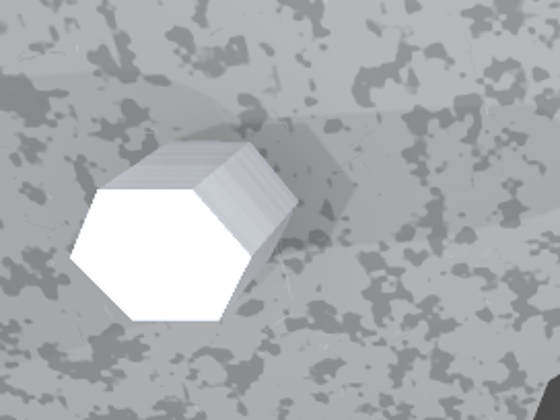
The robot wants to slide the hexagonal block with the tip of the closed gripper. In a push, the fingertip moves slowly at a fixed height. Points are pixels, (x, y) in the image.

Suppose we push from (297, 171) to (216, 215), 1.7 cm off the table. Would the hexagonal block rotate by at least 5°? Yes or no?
No
